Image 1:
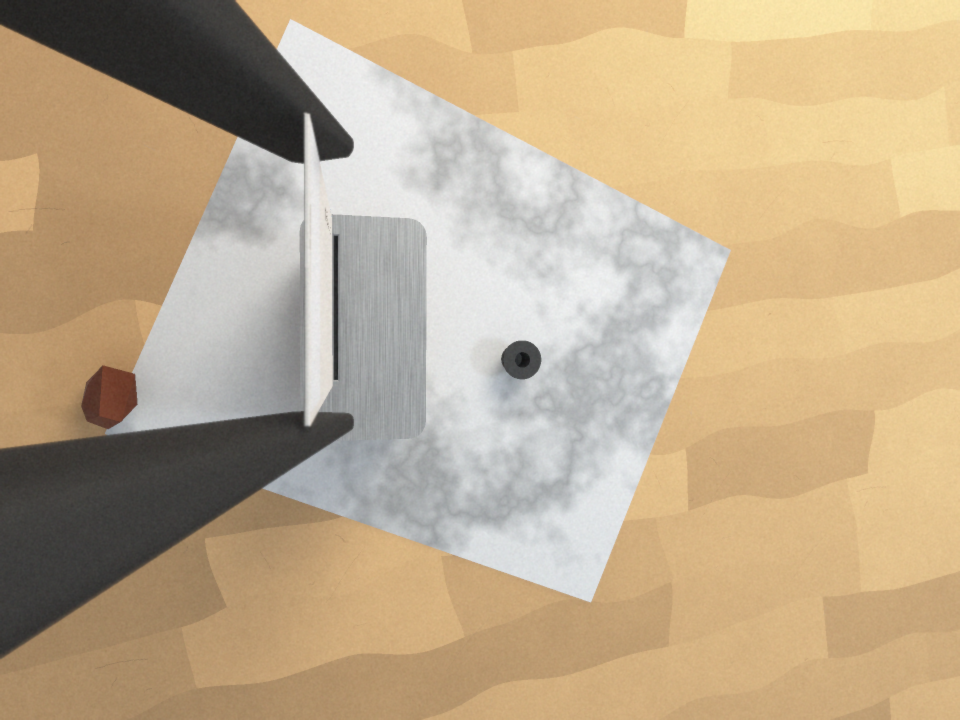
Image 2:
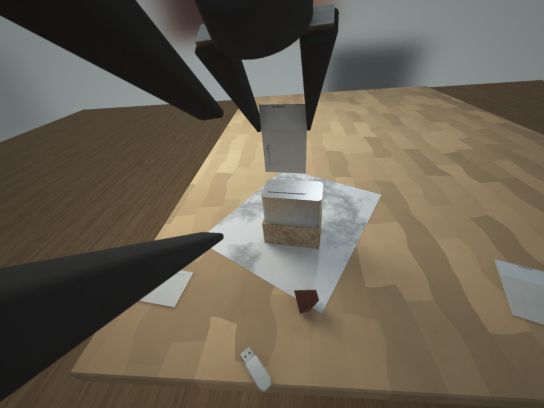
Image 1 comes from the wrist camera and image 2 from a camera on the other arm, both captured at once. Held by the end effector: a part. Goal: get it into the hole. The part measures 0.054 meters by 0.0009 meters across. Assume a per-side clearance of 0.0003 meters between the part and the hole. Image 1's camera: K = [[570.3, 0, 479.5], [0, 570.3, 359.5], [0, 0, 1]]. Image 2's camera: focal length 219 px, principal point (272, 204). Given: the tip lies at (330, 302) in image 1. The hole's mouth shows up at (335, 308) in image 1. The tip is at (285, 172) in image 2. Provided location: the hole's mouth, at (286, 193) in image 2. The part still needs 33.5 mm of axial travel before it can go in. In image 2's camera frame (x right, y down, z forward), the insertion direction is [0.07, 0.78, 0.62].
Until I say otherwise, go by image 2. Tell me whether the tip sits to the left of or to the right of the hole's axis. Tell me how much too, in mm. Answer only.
0.0 mm
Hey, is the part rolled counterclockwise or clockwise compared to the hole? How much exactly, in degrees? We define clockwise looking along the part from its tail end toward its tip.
0 degrees
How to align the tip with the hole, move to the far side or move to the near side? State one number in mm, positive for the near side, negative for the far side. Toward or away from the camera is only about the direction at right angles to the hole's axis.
-0.2
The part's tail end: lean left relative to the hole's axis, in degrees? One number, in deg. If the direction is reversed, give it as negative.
0
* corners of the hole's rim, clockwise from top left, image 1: (333, 237), (337, 237), (337, 378), (333, 378)
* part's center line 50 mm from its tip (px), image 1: (320, 289)
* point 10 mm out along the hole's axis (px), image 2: (285, 187)
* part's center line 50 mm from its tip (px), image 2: (283, 136)
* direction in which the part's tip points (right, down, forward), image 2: [0.07, 0.78, 0.62]
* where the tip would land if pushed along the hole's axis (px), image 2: (286, 193)
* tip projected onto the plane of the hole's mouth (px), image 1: (335, 308)
